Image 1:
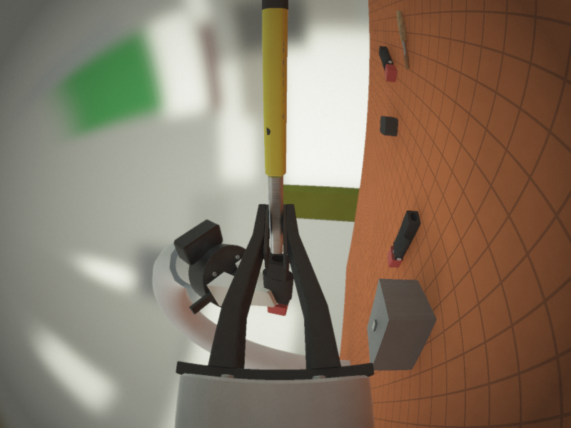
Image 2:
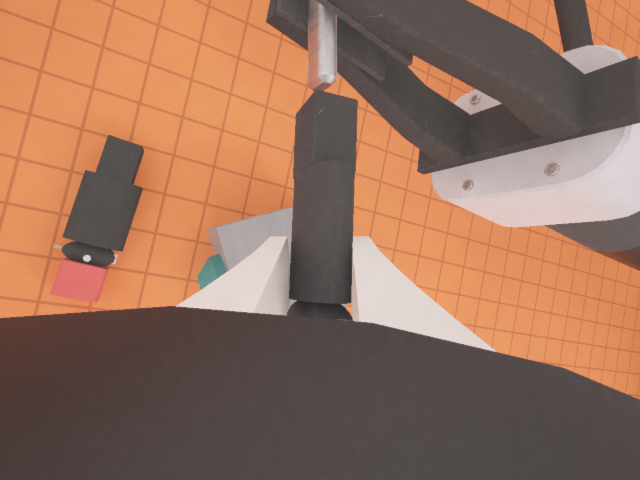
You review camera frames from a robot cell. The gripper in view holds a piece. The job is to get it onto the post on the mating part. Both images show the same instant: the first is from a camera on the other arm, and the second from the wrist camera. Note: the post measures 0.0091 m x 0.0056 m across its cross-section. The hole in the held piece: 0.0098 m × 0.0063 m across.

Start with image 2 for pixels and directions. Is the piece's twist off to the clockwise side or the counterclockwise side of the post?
counterclockwise
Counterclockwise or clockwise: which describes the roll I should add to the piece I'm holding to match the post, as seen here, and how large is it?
Clockwise, 13.1°.
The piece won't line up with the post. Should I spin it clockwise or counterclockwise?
Spin it 13.1° clockwise.
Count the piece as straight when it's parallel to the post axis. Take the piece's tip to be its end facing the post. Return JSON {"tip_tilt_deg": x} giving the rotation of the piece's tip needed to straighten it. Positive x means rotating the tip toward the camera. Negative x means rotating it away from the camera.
{"tip_tilt_deg": 2.4}
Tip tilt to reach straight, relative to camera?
2.4° toward the camera.
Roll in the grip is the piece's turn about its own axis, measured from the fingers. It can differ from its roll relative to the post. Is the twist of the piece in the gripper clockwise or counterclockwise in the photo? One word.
clockwise
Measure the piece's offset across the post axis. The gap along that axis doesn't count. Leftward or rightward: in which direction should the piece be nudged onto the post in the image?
Leftward
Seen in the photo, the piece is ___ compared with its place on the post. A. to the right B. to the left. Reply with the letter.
A
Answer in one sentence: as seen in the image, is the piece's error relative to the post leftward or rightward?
Its error is rightward.
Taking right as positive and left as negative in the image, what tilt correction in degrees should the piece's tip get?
-1.6°
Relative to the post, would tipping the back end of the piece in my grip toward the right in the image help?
Yes
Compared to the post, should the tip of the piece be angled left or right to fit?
Left.
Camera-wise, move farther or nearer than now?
Nearer
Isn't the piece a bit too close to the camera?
No
